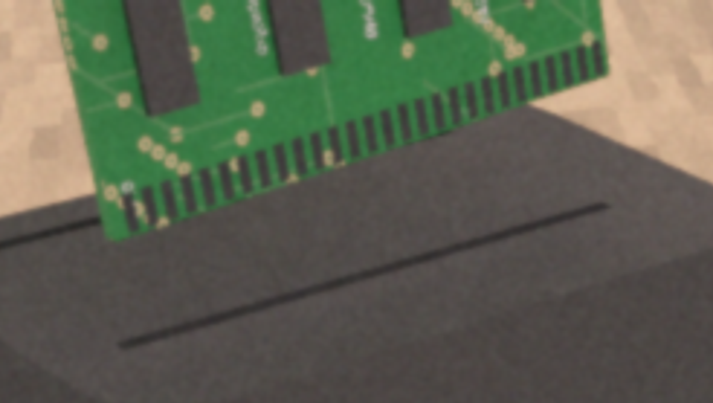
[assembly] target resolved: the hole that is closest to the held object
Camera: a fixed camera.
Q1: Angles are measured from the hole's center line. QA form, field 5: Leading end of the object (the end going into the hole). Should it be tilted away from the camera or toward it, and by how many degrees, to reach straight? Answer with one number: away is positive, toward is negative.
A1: 4°
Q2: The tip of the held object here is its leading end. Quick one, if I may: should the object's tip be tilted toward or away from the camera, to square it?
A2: Away
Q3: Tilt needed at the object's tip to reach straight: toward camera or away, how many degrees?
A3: Away, 4°
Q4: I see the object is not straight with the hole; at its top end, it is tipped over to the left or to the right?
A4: It is tipped to the left.
